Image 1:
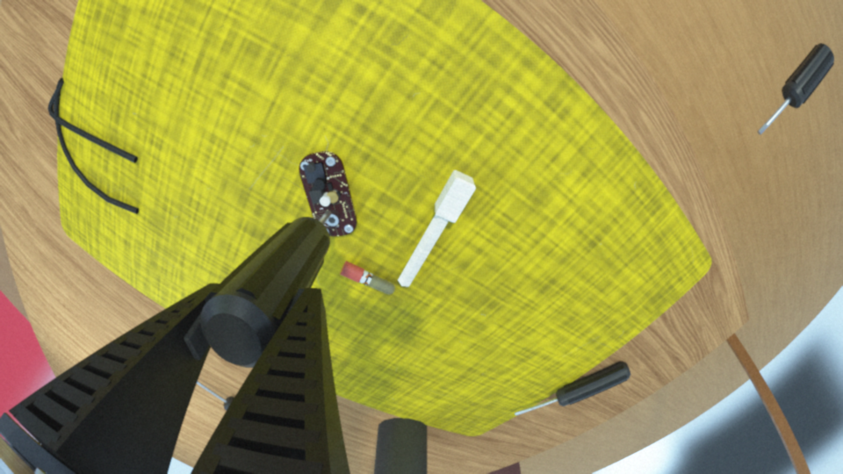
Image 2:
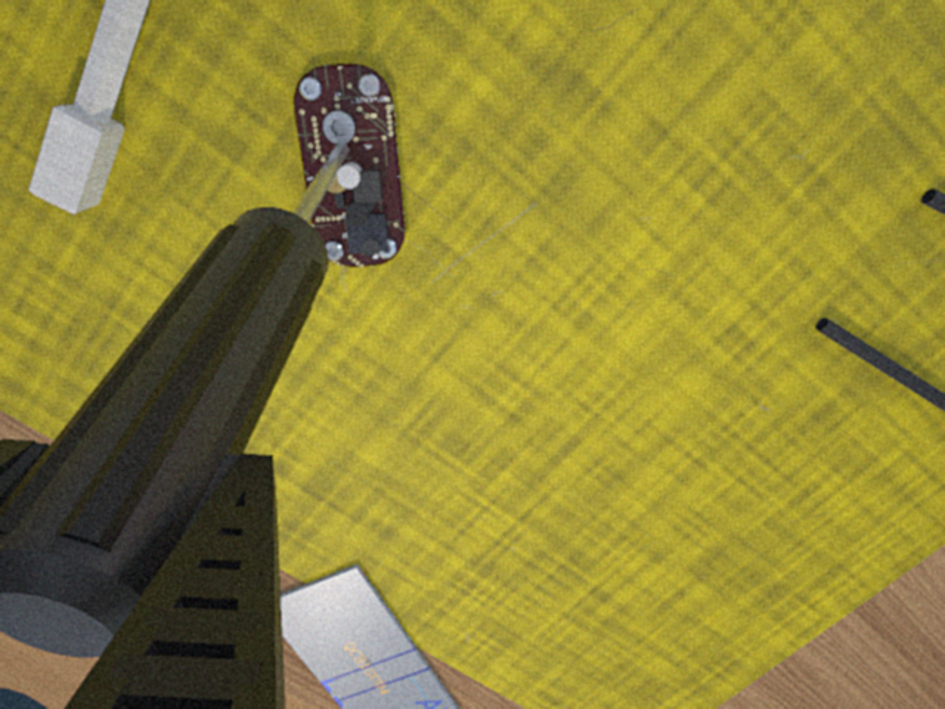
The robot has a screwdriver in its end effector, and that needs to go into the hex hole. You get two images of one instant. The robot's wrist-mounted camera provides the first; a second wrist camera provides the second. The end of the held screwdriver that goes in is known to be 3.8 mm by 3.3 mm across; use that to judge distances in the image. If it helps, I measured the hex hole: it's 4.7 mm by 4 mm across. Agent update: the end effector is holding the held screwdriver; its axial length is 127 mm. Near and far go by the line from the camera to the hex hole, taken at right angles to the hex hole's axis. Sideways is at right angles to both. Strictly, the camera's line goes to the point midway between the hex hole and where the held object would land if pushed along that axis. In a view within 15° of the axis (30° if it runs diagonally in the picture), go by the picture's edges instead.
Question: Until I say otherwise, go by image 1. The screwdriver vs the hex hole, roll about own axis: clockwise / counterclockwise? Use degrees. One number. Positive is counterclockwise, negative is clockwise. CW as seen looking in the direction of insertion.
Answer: -7.5
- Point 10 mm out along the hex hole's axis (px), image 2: (331, 131)
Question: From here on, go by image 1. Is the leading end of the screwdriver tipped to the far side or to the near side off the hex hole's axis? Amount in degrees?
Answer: 16.9 deg to the far side
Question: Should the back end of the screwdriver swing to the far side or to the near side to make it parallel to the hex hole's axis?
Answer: Far side
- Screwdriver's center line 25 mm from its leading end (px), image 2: (315, 192)
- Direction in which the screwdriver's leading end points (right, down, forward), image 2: [0.10, -0.64, 0.76]
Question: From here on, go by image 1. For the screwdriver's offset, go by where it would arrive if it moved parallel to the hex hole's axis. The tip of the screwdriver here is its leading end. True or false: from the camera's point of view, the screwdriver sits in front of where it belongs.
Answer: True
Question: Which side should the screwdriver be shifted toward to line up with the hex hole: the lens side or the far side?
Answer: the far side
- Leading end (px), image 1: (328, 213)
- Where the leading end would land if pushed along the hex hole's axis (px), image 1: (328, 212)
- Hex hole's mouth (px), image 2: (338, 127)
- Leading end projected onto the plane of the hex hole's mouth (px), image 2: (343, 148)
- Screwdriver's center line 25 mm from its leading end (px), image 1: (319, 224)
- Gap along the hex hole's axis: 0.6 mm
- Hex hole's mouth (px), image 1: (331, 220)
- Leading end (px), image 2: (342, 148)
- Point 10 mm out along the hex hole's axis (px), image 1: (327, 229)
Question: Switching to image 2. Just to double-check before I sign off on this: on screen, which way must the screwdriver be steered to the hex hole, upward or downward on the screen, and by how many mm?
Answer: Upward, 5.1 mm
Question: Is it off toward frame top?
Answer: No
